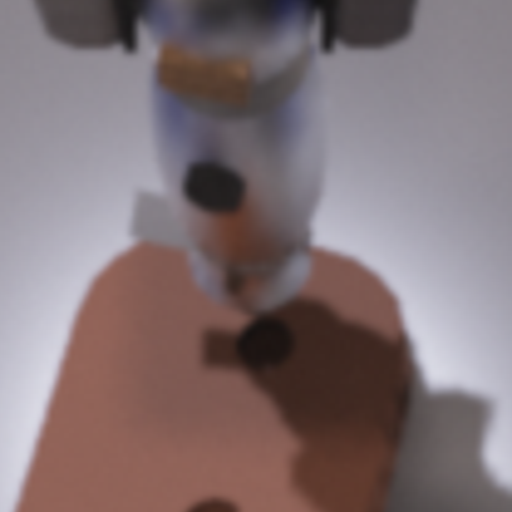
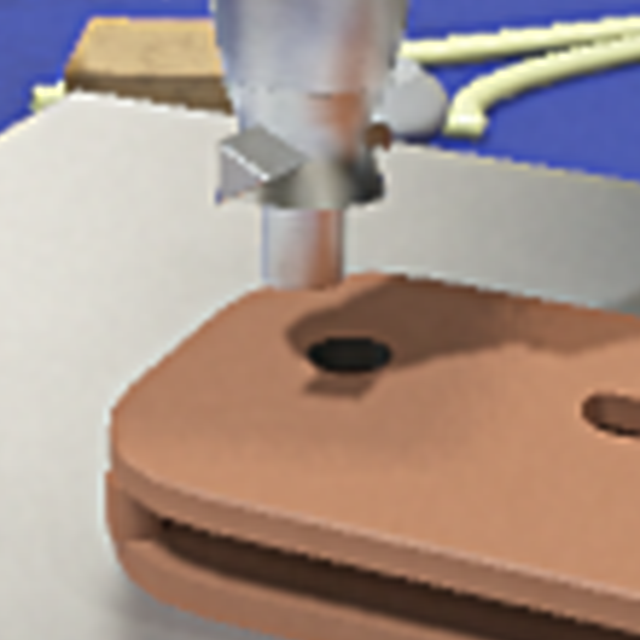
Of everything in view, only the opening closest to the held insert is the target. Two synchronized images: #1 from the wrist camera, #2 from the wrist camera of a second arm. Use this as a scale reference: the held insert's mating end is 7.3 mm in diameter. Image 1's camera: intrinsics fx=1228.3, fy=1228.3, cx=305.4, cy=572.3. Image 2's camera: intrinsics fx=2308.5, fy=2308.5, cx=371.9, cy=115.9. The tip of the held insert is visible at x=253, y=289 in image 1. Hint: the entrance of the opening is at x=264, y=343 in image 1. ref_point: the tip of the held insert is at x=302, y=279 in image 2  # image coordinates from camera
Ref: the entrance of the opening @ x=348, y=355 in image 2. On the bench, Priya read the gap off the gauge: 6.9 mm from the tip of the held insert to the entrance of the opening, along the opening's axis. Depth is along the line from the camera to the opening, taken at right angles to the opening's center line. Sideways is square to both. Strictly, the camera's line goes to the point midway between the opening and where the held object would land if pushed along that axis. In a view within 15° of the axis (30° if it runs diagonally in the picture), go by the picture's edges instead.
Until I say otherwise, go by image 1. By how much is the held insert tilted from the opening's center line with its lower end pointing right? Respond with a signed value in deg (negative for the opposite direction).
-7.9
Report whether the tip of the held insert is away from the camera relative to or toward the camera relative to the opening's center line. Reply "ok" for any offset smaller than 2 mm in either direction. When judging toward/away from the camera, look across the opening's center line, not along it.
away
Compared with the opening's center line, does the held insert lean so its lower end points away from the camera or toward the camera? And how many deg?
3.0° away
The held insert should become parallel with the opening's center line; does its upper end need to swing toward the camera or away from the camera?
away
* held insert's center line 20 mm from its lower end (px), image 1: x=245, y=199
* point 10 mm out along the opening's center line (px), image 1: x=250, y=307
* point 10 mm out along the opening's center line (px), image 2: x=349, y=249
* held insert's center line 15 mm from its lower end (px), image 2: x=306, y=108
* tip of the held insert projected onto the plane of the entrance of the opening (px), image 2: x=302, y=352
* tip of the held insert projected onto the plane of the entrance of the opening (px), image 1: x=263, y=315
